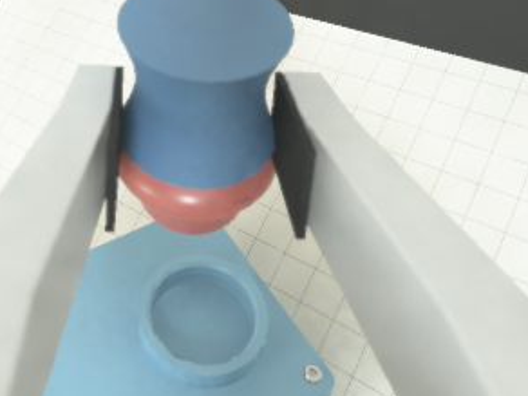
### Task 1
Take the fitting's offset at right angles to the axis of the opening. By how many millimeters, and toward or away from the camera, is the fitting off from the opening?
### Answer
2.1 mm away from the camera.
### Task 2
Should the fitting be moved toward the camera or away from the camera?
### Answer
toward the camera
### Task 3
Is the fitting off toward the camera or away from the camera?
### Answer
away from the camera
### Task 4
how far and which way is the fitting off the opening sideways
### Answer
6.5 mm left
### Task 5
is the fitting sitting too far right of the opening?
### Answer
no
